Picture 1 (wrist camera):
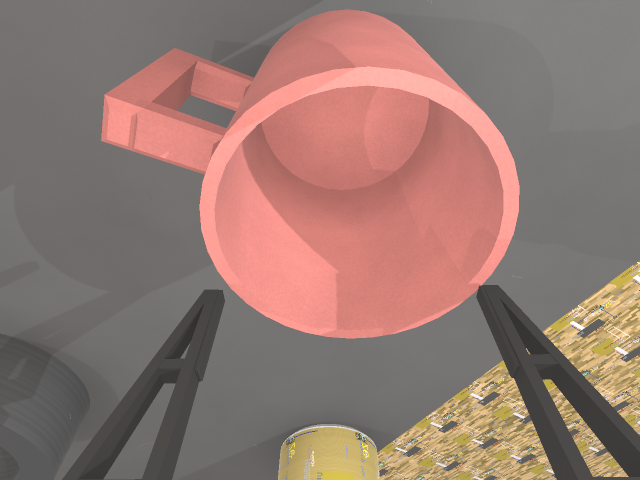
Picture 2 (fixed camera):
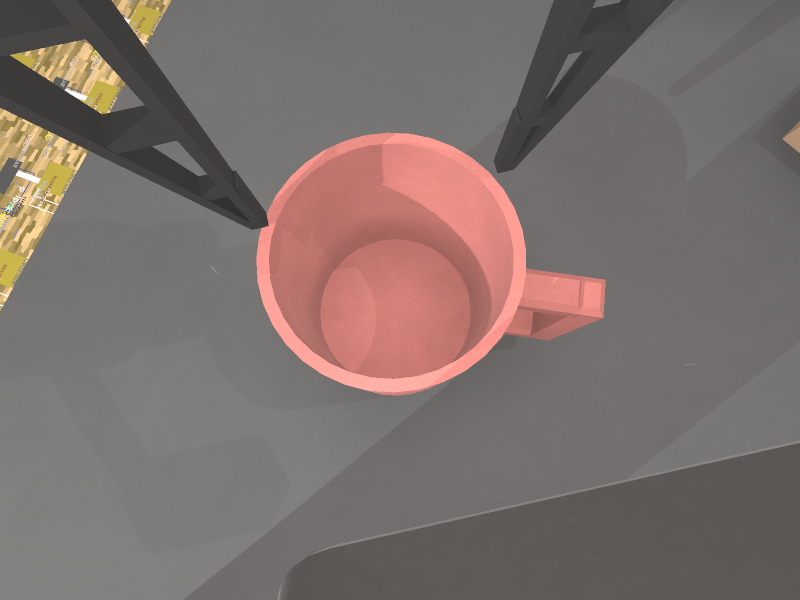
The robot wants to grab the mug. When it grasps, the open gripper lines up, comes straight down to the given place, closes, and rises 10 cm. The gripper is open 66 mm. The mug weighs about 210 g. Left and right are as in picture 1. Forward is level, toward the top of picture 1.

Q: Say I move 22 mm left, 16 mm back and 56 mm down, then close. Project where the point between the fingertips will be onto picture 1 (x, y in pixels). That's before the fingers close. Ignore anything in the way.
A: (286, 226)

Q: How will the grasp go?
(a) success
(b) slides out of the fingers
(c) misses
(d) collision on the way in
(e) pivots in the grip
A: d

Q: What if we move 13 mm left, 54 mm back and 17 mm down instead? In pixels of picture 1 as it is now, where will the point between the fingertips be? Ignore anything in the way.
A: (305, 370)

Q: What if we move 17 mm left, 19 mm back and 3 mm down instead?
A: (289, 335)

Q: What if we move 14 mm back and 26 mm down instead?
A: (344, 271)

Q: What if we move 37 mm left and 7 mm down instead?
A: (216, 275)
